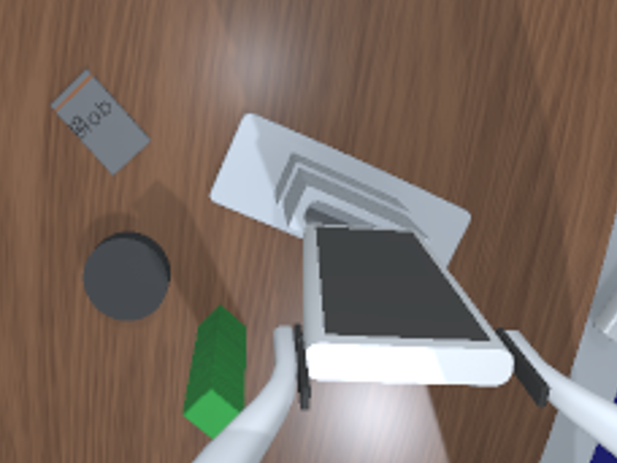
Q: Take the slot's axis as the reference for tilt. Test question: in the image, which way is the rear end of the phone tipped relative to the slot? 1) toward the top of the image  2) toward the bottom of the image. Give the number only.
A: 1
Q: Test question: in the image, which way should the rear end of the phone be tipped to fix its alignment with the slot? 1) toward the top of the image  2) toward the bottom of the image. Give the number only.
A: 2
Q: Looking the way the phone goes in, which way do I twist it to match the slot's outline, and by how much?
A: Clockwise, 21°
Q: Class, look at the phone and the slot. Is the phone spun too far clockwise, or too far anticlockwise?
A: anticlockwise
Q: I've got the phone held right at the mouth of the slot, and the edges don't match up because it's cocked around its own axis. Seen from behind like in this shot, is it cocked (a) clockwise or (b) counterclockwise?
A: b
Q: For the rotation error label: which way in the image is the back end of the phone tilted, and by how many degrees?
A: Left, 4°
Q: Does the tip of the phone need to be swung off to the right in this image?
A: No.
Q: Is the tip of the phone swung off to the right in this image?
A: Yes.
